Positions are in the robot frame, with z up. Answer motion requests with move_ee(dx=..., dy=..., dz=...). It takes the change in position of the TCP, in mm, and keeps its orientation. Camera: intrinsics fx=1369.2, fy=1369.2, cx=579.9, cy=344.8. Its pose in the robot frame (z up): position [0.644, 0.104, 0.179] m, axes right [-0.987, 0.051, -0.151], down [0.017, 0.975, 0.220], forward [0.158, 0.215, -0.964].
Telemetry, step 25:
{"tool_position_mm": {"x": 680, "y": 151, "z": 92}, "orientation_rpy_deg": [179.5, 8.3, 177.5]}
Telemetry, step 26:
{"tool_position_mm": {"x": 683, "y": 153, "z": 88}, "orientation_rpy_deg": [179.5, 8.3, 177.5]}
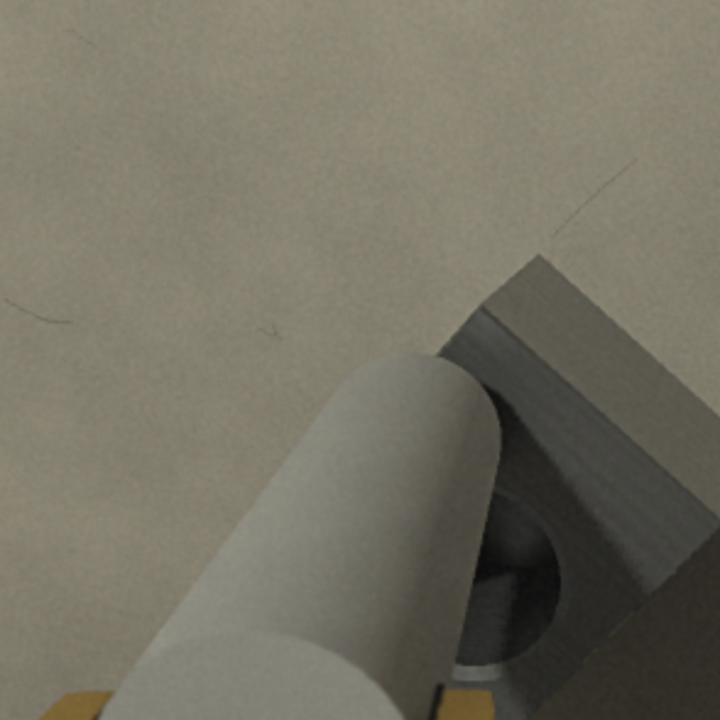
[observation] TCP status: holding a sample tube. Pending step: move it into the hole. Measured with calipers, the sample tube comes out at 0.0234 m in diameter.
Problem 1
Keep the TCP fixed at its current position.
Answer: move_ee(dx=0, dy=0, dz=0)
